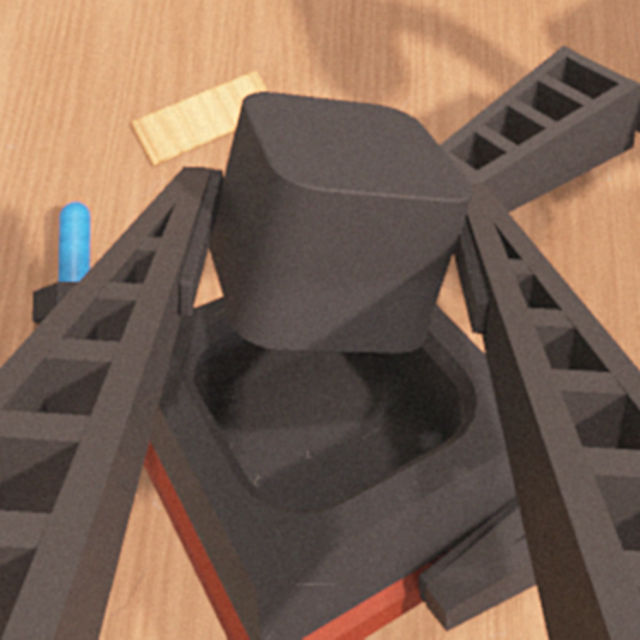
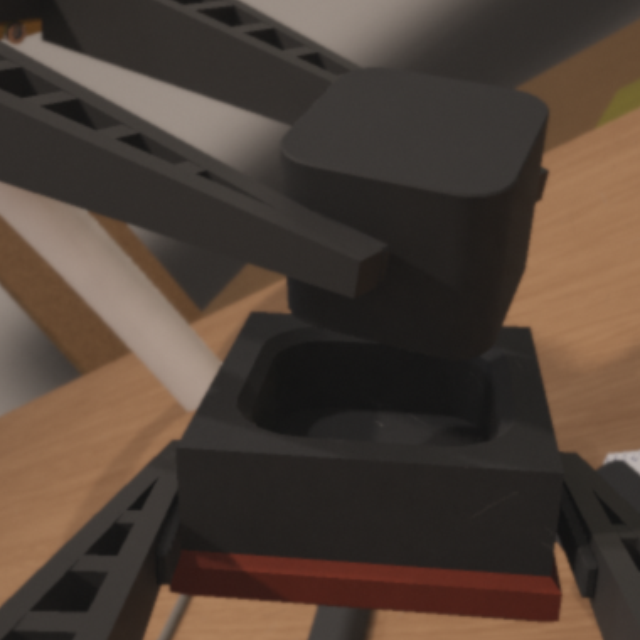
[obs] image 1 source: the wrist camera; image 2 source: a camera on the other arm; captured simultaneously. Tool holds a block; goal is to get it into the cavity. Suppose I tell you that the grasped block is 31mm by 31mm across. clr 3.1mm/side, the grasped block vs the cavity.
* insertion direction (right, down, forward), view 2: [-0.03, 0.93, 0.37]
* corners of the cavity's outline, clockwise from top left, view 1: (175, 347), (360, 270), (488, 410), (279, 522)

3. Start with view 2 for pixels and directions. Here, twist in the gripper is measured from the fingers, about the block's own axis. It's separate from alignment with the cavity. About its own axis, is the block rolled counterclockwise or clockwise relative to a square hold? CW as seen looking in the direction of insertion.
counterclockwise
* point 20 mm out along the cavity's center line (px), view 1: (325, 284)
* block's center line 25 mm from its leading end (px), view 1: (352, 147)
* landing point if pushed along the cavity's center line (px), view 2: (405, 379)

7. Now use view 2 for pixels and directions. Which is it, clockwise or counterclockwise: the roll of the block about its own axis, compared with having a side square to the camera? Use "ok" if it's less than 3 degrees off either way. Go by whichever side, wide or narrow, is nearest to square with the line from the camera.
clockwise

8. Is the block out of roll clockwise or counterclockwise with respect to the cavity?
clockwise

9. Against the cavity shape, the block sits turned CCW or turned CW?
CW
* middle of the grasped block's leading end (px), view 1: (312, 287)
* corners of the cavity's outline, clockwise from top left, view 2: (282, 327), (493, 339), (506, 443), (238, 426)
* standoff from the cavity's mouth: 16.2 mm
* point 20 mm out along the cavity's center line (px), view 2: (385, 256)

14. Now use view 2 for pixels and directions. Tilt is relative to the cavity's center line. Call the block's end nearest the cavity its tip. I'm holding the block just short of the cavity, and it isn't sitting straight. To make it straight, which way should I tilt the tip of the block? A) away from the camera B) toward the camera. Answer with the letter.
B

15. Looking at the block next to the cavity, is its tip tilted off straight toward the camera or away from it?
Its tip is tilted off away from the camera.

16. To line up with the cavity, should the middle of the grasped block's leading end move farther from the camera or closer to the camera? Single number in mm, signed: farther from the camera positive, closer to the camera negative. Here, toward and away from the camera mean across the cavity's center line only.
0.1
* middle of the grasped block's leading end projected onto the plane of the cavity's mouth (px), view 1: (313, 361)
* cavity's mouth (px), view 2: (380, 378)

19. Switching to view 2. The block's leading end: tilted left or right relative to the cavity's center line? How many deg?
0 degrees
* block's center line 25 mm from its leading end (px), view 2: (419, 130)
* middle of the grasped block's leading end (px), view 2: (410, 281)
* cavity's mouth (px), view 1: (325, 377)

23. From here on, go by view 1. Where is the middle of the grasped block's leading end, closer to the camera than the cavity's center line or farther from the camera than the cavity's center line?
farther

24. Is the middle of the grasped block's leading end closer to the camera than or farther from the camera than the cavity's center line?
farther
